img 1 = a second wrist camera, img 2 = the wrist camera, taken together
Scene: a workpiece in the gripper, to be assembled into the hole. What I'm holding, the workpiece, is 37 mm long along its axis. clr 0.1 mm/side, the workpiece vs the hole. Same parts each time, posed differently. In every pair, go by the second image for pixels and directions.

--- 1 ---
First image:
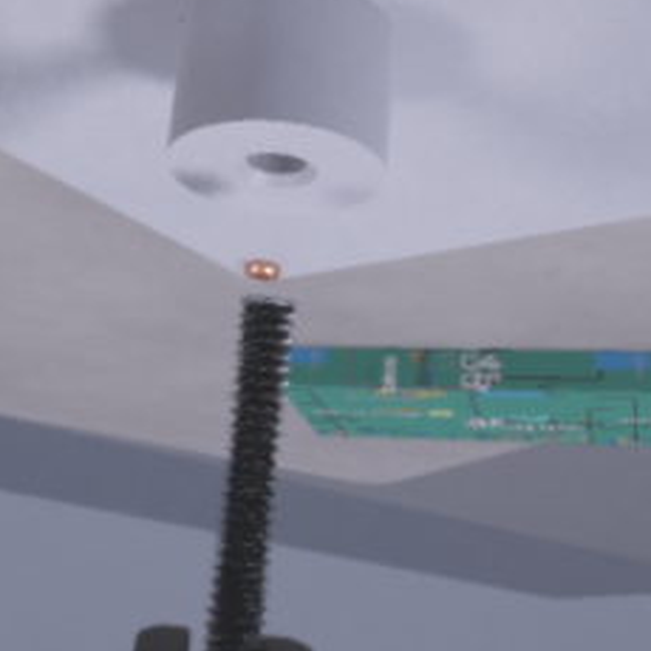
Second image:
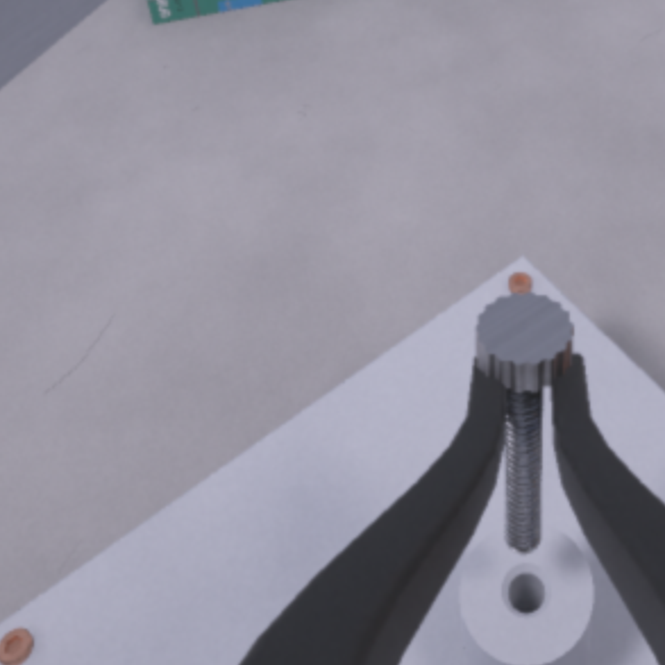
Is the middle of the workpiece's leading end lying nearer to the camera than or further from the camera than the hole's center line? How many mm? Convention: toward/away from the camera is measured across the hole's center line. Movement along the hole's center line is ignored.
further, 2 mm

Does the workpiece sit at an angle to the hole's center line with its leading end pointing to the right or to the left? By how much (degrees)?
left, 1°

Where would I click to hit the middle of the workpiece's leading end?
(522, 538)

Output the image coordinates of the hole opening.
(526, 589)

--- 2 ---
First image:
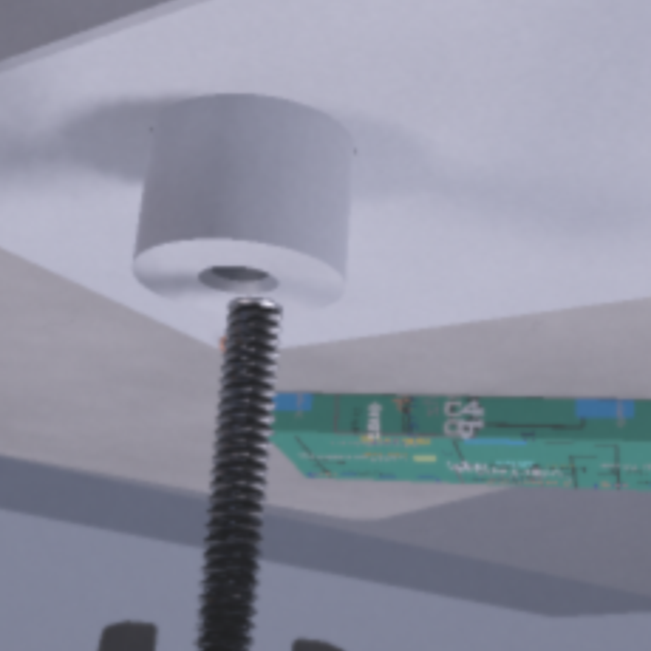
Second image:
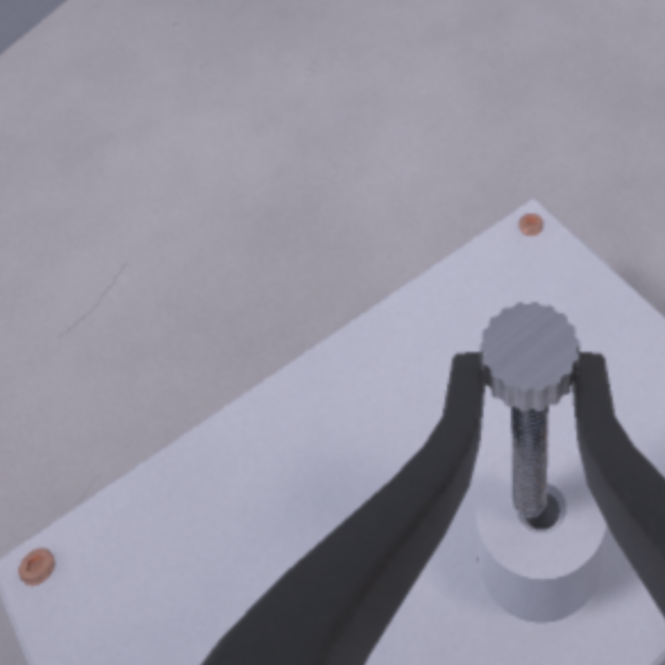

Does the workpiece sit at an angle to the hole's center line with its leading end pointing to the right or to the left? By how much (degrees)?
0°

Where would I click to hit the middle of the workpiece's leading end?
(529, 500)

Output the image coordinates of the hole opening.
(541, 507)

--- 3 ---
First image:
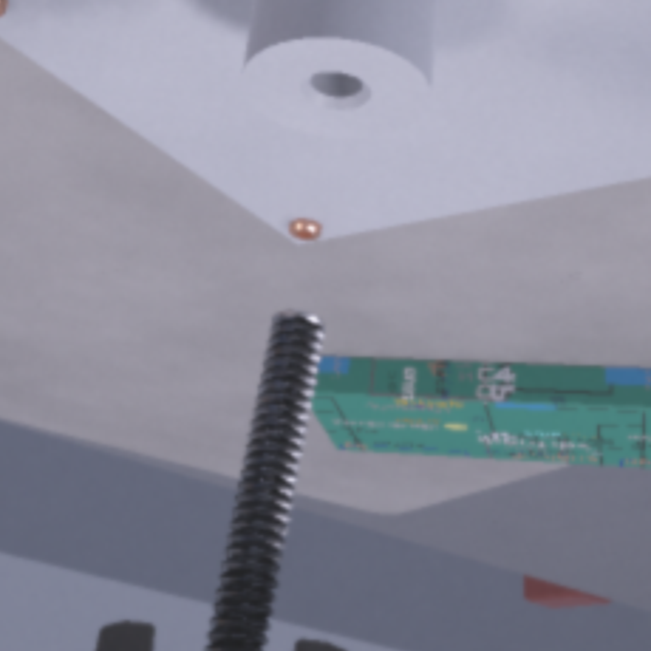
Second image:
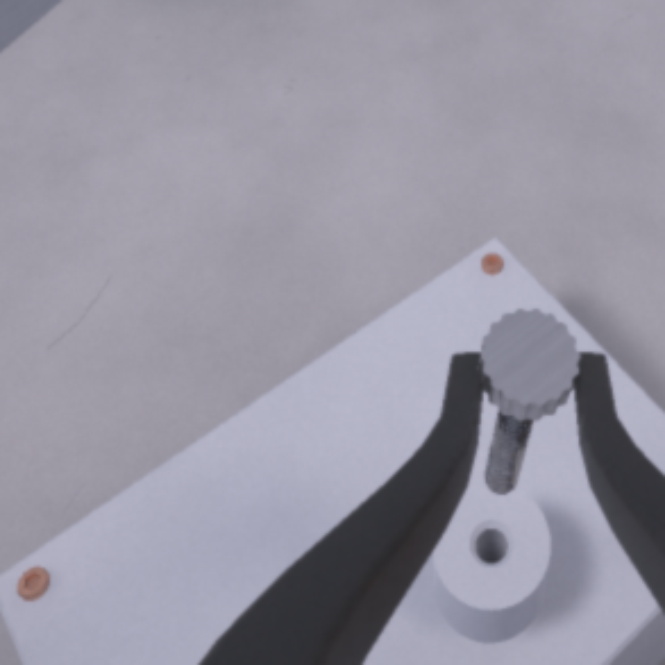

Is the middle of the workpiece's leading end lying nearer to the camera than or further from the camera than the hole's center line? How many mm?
nearer, 1 mm

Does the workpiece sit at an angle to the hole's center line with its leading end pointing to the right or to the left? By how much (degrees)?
left, 4°

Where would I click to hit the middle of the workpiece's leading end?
(501, 477)

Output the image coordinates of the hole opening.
(491, 543)

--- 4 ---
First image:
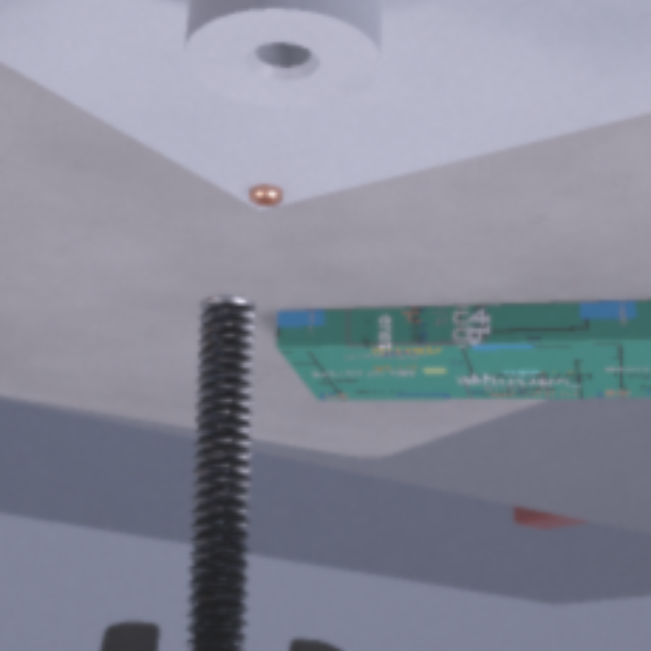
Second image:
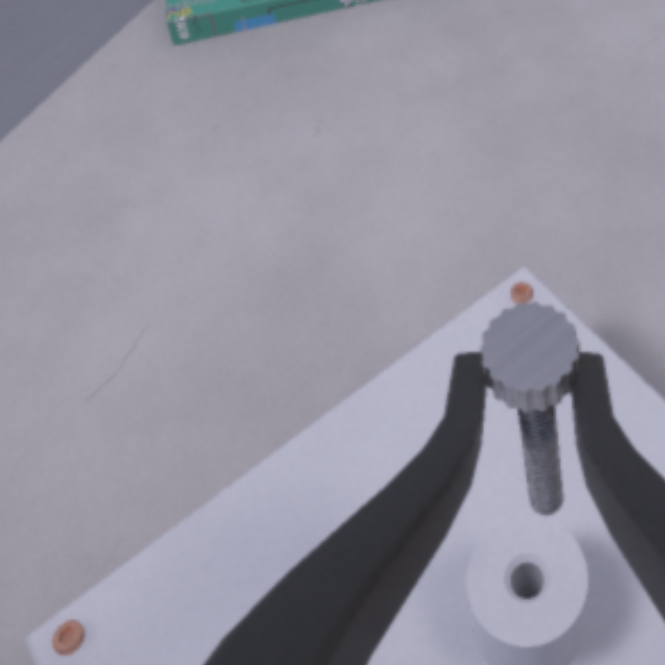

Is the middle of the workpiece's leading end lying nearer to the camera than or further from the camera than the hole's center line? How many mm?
0 mm

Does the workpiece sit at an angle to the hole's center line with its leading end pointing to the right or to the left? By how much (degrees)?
right, 2°

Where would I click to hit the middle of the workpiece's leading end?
(546, 498)

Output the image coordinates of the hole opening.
(527, 577)

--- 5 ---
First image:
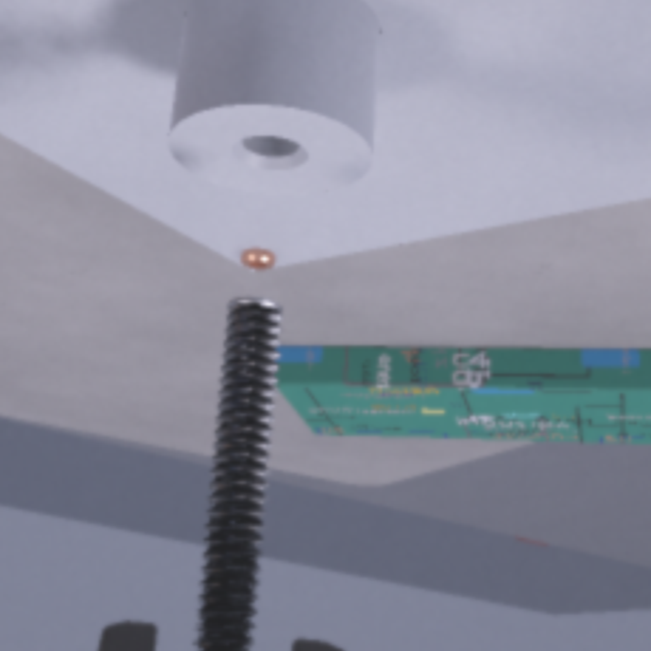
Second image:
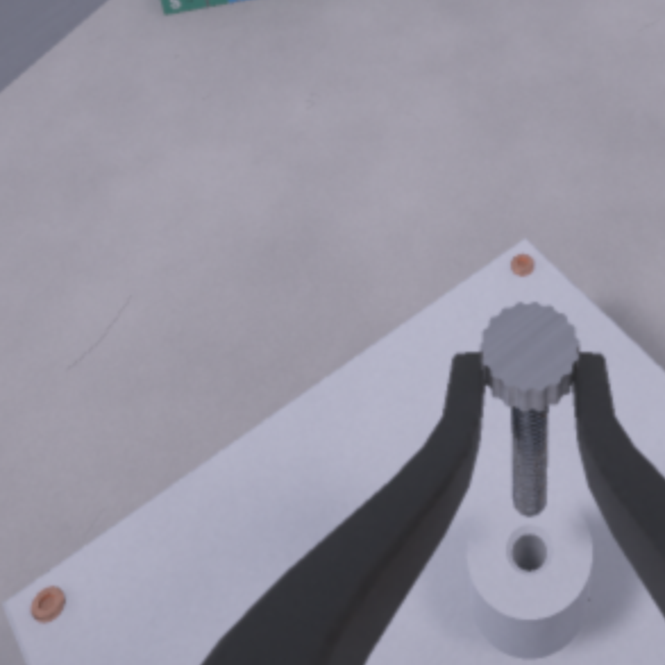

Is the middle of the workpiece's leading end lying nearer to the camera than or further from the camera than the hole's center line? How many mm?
0 mm

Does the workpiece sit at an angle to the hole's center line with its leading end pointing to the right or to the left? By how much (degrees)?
0°

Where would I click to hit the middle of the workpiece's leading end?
(529, 500)

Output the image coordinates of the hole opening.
(529, 549)

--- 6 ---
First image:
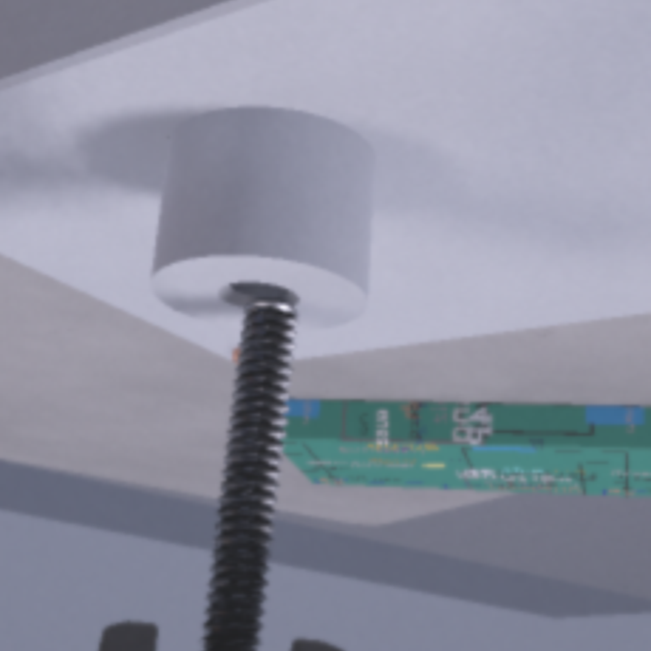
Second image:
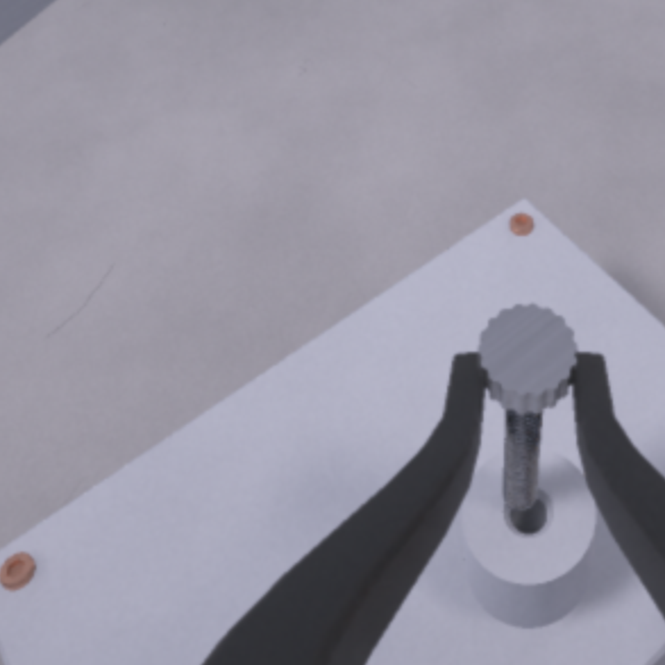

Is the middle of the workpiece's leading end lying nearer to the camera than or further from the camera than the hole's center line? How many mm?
further, 2 mm

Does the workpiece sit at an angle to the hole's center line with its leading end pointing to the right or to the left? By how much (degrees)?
left, 2°

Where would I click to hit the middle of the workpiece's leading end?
(519, 493)

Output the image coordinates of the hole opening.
(528, 511)
